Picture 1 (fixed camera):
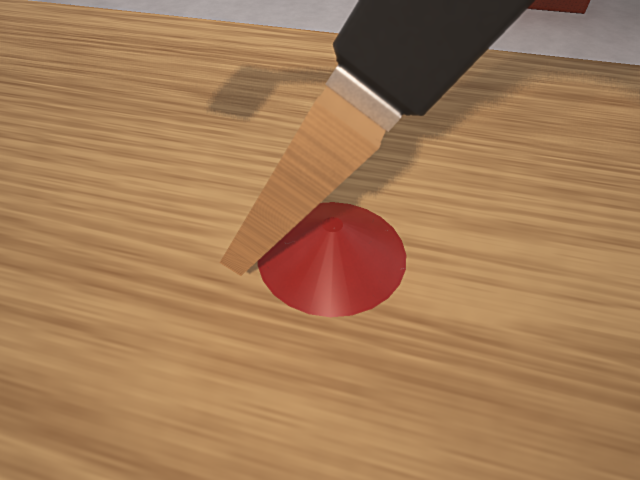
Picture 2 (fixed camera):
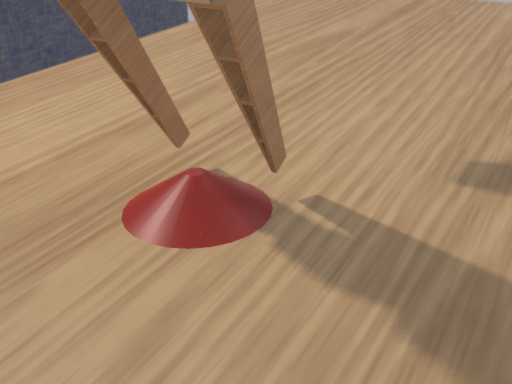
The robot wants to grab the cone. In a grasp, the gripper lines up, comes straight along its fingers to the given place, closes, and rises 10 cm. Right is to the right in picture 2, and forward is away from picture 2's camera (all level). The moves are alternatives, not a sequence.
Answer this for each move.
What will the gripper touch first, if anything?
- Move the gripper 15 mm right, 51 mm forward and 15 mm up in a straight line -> Nothing
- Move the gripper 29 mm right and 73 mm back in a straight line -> The cone
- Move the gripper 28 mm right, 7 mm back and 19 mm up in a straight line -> Nothing
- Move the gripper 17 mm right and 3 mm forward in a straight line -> Nothing
